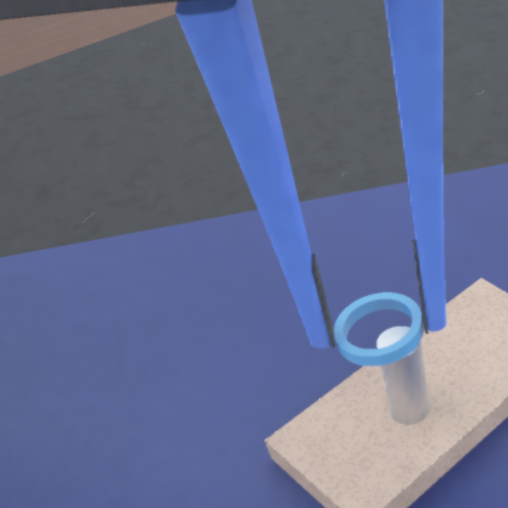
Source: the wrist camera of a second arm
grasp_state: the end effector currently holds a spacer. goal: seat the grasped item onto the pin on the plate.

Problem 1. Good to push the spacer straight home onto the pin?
Not yet. Swing the spacer's top 5° right, pivoting on its bottom. Shift the spacer 0.5 cm right and 0.4 cm to the near side. Then push it straight on.
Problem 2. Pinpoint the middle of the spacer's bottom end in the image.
[381, 333]
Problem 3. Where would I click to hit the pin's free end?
[398, 341]
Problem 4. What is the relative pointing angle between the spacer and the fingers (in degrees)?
5
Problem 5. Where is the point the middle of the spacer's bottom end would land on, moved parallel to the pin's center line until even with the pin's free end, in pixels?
[381, 336]
